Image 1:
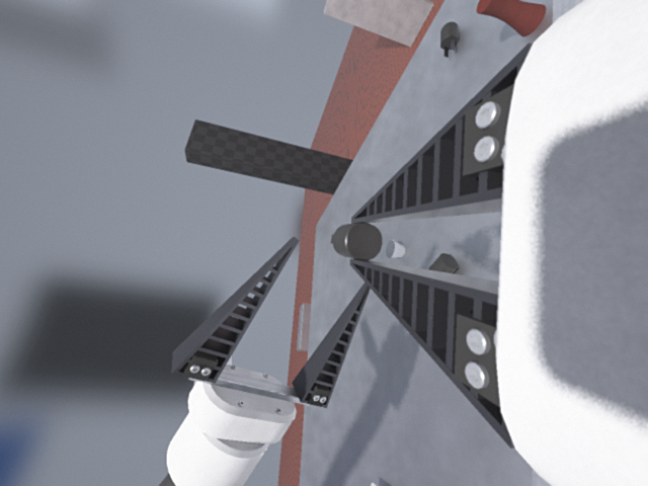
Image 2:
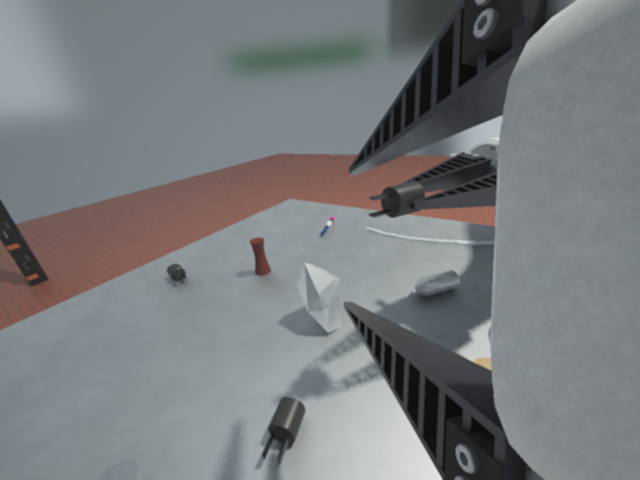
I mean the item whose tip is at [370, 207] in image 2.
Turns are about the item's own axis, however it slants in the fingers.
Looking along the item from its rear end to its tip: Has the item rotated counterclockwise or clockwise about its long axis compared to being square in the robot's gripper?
clockwise

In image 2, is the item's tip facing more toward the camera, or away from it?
toward

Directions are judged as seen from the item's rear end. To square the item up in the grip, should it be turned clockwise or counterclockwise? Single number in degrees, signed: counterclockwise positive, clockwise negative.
+8
